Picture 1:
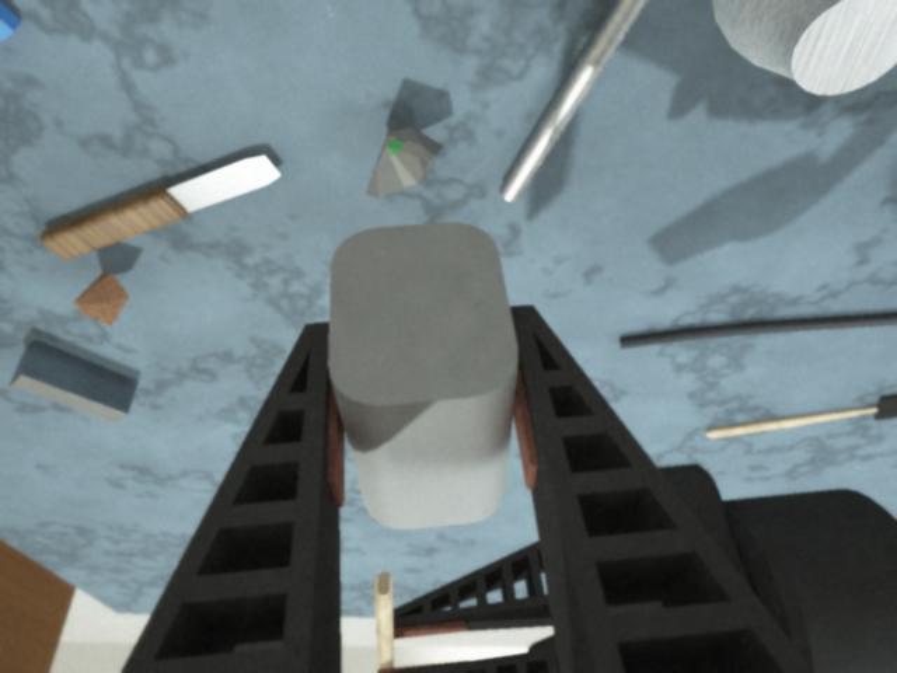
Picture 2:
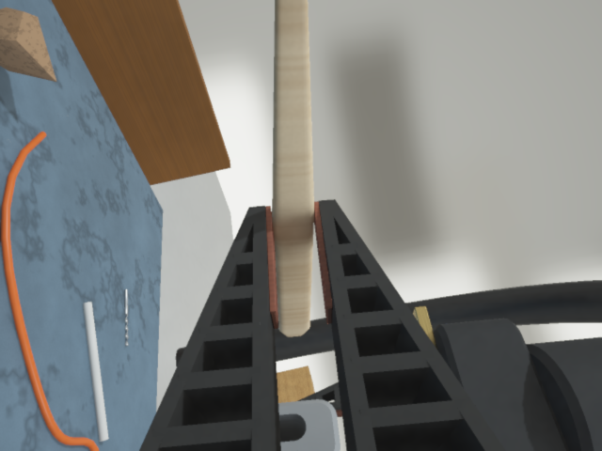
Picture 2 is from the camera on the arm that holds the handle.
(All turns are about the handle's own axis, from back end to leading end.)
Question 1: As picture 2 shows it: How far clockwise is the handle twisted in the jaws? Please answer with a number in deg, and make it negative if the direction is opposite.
-2

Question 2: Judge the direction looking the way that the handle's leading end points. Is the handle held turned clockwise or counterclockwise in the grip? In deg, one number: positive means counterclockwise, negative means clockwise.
2

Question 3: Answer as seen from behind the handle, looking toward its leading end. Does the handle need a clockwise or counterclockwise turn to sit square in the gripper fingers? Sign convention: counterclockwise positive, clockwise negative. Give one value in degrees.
-2
